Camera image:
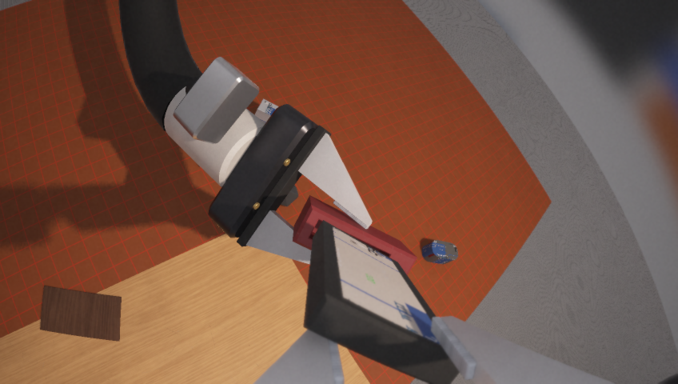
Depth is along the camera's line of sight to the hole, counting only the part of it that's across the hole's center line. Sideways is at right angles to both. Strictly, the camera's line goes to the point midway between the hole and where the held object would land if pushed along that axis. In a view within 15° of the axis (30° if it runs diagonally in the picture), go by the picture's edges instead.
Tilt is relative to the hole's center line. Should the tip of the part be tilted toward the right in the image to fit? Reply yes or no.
no
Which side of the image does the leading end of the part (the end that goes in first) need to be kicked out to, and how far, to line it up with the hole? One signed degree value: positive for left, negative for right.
2.2°
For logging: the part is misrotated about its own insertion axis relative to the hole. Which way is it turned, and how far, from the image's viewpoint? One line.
clockwise 3.0 degrees
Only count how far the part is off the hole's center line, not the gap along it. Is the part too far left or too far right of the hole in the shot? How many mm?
Right, 1.9 mm
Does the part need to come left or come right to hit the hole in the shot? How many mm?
Left, 1.9 mm
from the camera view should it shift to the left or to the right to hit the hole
to the left
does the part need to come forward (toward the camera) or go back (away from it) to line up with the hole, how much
back, 2.3 mm
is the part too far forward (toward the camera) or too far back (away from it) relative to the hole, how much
too far forward, 2.3 mm
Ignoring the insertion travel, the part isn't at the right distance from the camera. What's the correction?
Move it farther from the camera.
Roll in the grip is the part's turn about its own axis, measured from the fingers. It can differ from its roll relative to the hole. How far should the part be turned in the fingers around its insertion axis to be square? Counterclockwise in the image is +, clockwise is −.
30.0°
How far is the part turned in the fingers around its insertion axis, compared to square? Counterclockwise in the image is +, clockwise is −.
-30.0°
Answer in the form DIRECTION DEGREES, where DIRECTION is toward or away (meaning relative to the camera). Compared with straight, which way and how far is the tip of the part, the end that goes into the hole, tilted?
away 2.5
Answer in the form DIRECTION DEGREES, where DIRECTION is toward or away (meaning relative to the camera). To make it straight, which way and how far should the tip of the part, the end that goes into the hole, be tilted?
toward 2.5
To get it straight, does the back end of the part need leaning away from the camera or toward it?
Away from the camera
